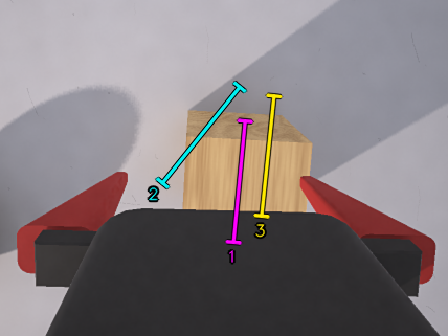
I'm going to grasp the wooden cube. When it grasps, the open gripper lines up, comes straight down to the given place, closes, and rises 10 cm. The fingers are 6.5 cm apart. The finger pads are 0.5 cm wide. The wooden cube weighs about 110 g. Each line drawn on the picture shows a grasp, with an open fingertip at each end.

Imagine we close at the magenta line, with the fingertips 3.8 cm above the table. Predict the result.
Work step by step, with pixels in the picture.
Open fingertips: (233, 242) and (245, 121)
Way in: clear.
The fingers overlap it by 1.9 cm from their tips.
Width at the pads: 5.6 cm
Once gripped, the pads press on it head-on.
Weight: about 110 g
Center of mass: (237, 175), 0.2 cm horizontally from the middle of where it's gripped
The pads can hold that.
Answer: It's held firmly, and lifts cleanly.
